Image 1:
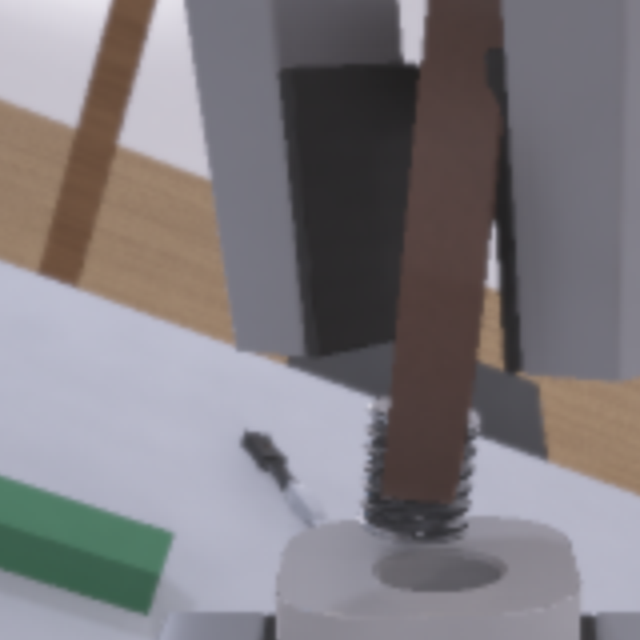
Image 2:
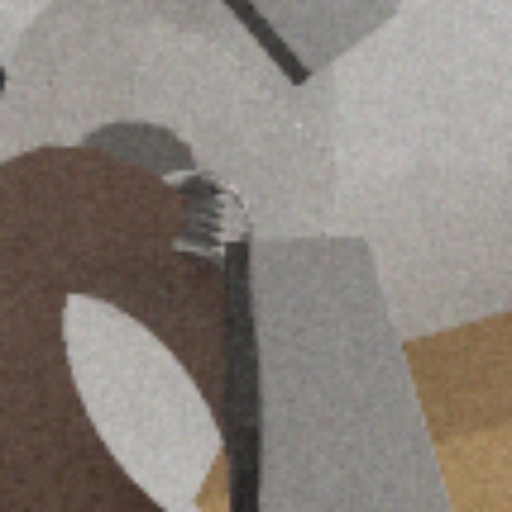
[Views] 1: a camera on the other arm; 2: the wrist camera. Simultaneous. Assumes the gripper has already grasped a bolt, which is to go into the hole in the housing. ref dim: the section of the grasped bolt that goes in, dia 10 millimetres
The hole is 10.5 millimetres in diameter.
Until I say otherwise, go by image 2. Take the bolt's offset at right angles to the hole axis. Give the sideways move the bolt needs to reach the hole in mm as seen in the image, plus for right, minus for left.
-5.5 mm
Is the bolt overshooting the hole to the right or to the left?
right
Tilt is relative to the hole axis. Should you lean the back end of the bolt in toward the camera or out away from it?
toward
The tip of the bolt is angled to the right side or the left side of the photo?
It is angled to the right side.
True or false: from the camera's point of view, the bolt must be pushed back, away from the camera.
False
